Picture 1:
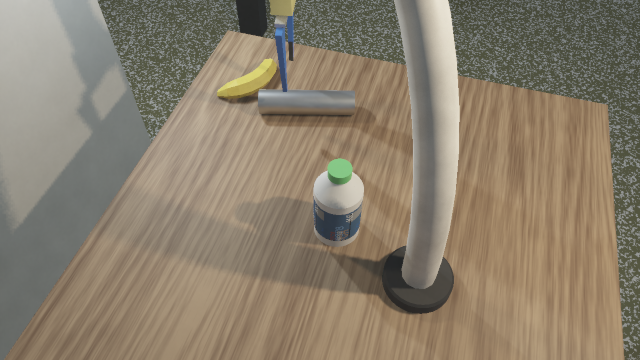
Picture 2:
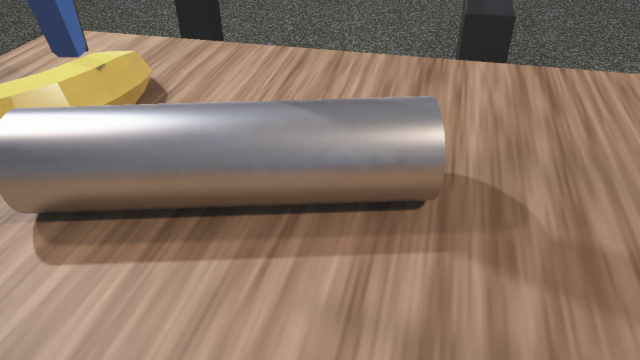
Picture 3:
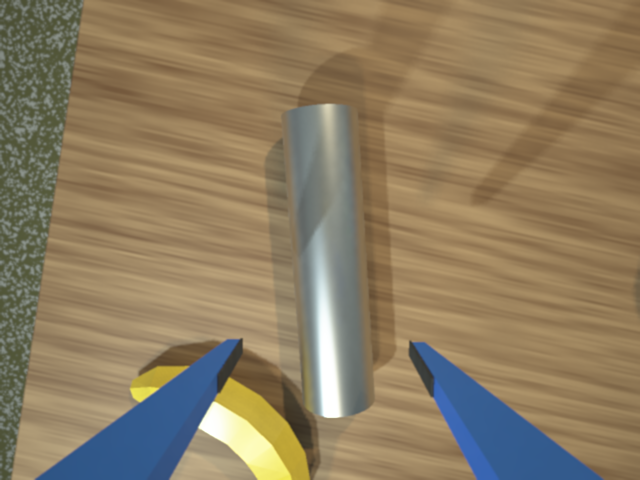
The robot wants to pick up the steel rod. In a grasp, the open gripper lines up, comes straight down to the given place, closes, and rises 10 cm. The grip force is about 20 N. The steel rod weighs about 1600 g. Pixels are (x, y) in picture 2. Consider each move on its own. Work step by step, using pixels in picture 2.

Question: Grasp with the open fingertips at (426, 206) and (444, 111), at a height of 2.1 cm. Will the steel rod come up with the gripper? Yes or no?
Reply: Way in: clear.
The fingers overlap it by 1.9 cm from their tips.
They meet a corner or a slope.
That's too steep for friction to hold.
Answer: No

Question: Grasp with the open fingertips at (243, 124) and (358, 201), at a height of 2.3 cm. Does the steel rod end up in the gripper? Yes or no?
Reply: Way in: a finger hits the steel rod at (235, 112).
Answer: No
